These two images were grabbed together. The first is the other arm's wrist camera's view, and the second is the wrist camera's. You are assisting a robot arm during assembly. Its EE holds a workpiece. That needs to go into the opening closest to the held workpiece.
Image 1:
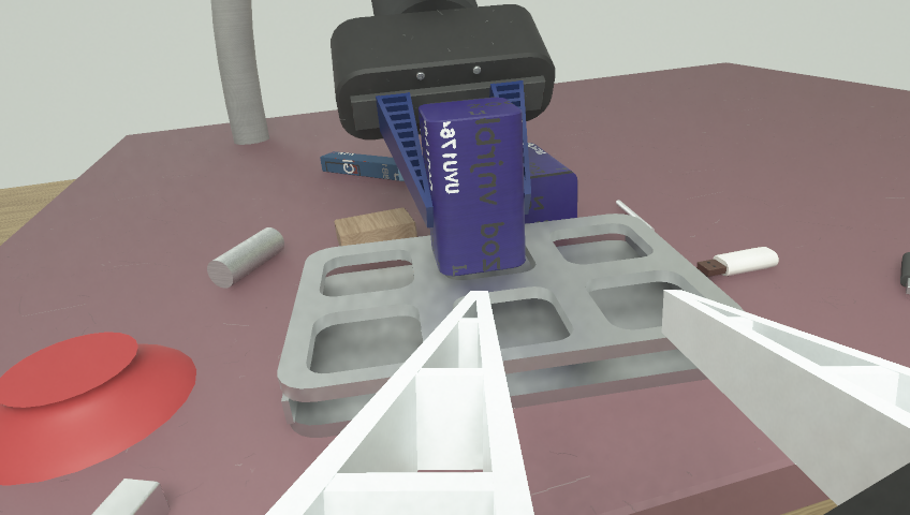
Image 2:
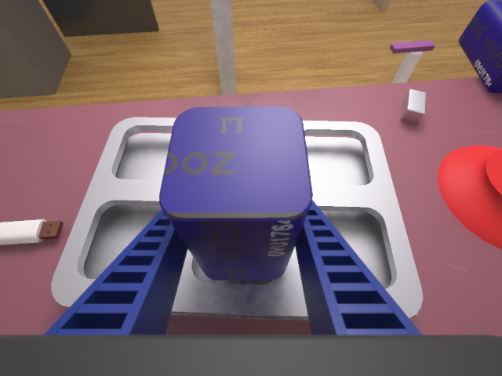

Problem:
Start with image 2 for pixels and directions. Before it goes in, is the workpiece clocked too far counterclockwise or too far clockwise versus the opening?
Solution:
counterclockwise

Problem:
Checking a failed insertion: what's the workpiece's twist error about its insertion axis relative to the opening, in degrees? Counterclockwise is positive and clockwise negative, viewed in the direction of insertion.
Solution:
2°

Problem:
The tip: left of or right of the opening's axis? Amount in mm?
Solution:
4.8 mm right
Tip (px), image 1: (477, 254)
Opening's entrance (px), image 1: (485, 256)
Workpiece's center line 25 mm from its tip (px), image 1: (474, 213)
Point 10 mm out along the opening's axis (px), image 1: (484, 240)
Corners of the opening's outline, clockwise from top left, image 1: (437, 244), (519, 234), (540, 270), (446, 282)
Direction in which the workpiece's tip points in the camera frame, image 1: [0.06, 0.90, 0.42]
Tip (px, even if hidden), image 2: (244, 239)
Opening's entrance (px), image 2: (236, 240)
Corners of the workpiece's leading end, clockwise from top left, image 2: (209, 205), (281, 204), (286, 279), (202, 279)
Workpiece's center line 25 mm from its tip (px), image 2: (243, 222)
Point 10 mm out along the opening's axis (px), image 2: (236, 234)
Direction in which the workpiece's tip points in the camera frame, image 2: [0.01, 0.51, 0.86]
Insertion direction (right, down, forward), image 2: [0.01, 0.51, 0.86]
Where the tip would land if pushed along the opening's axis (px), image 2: (244, 240)
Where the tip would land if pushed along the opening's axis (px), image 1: (477, 257)
